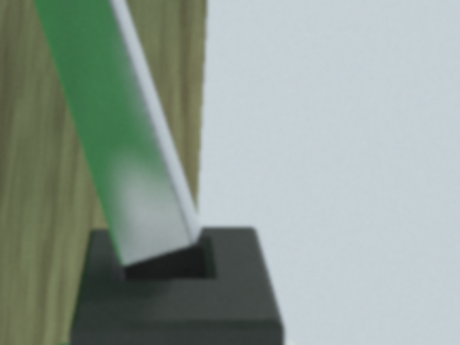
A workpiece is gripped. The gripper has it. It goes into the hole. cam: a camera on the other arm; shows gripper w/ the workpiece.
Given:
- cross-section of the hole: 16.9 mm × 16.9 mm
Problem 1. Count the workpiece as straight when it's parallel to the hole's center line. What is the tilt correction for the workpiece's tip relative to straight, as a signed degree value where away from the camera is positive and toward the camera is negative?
+14°
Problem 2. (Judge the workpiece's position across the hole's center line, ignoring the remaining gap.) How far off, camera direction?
5.1 mm too close to the camera.
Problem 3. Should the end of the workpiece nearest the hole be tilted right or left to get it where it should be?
left
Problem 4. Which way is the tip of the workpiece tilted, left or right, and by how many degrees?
Right, 18 degrees
